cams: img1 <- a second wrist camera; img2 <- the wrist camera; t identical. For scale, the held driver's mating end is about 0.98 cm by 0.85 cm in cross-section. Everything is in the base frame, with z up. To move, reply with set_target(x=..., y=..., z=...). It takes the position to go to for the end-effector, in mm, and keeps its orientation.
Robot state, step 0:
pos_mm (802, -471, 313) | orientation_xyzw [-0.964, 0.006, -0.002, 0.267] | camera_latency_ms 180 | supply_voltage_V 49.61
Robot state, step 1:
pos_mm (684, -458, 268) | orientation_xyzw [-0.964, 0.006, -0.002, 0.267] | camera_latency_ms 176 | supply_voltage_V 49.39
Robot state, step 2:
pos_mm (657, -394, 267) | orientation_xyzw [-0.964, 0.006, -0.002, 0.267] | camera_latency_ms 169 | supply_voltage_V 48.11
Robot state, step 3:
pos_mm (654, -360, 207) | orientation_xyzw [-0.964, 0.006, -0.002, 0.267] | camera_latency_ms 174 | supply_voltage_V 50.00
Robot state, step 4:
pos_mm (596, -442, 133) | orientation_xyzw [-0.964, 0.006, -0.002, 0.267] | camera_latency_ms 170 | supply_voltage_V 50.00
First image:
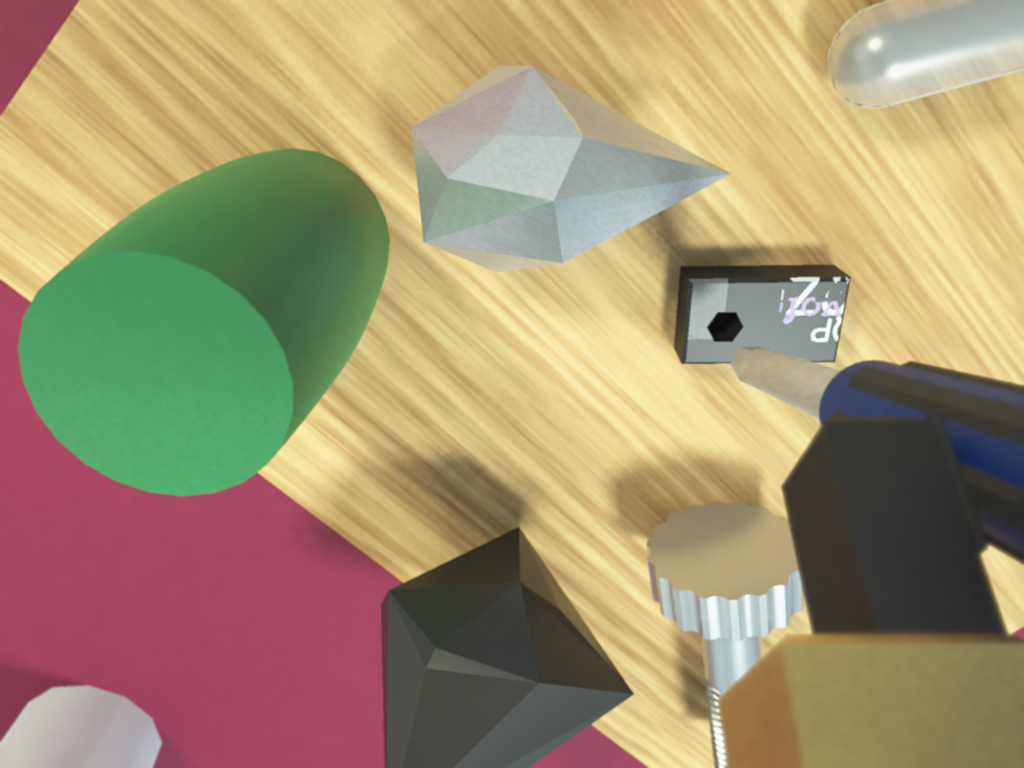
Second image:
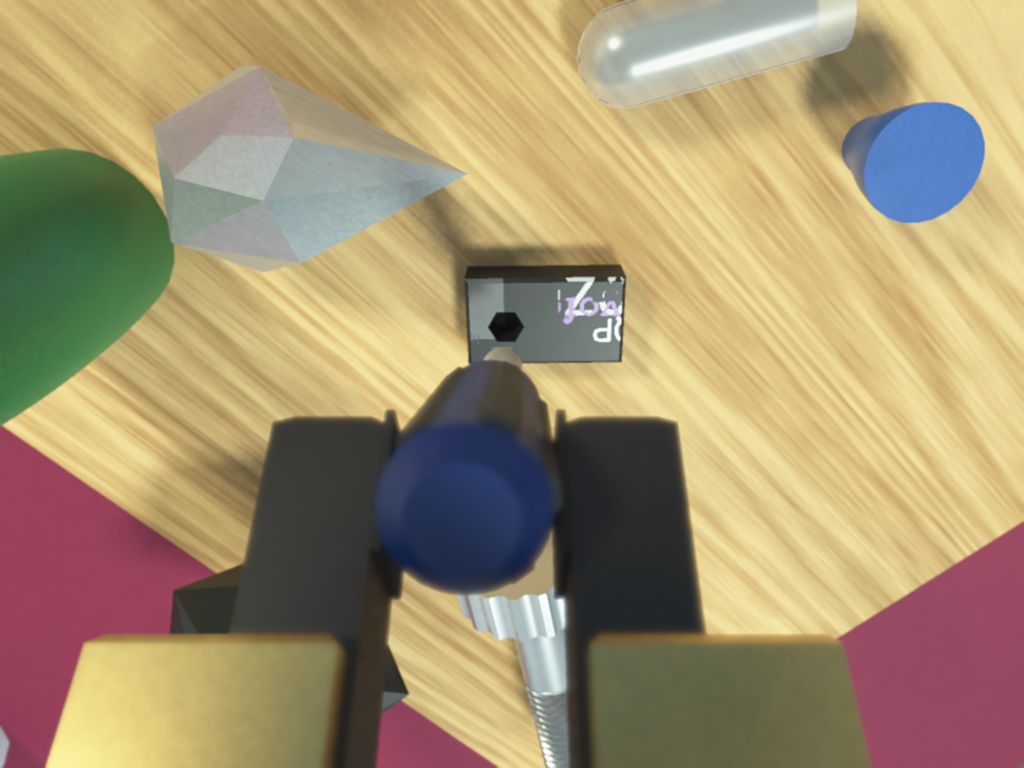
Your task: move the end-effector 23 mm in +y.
set_target(x=596, y=-419, z=133)
